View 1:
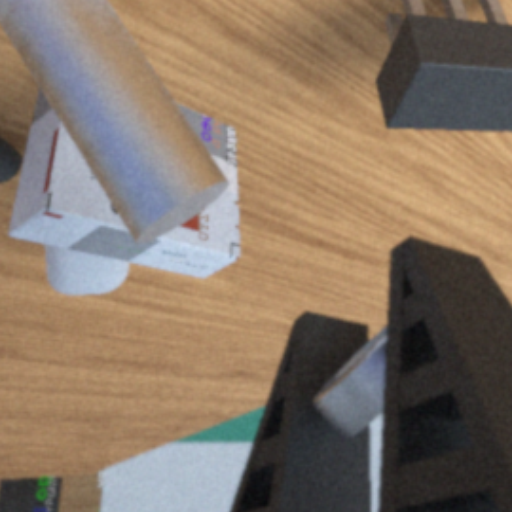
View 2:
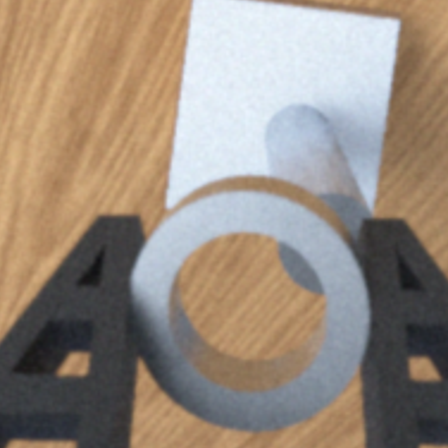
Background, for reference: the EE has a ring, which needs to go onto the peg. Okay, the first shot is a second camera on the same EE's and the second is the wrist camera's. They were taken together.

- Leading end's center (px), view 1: [381, 334]
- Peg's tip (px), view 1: [184, 212]
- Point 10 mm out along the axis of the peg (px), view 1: [221, 269]
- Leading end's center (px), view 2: [253, 285]
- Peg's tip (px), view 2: [329, 243]
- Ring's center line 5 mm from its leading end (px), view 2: [248, 308]
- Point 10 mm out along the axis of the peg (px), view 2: [337, 274]
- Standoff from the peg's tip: 30.3 mm
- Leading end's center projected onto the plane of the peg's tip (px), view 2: [249, 189]
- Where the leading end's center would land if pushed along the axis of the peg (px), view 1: [257, 154]
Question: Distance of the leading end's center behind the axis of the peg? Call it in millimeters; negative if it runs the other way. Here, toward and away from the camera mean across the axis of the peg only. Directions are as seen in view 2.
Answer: -10.0
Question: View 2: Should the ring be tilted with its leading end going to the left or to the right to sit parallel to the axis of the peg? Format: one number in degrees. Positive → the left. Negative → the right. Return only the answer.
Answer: +7
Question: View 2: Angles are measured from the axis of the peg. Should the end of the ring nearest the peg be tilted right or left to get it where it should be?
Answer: left
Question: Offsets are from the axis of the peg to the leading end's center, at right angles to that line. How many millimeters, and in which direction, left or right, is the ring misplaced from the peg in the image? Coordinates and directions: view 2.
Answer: 10.2 mm, left
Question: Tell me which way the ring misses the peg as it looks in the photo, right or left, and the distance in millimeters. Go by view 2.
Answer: Left, 10.2 millimeters
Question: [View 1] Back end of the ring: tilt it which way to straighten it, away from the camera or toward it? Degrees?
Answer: Away from the camera, 6°
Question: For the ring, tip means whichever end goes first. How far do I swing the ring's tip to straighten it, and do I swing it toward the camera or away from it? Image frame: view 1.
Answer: 6°, toward the camera
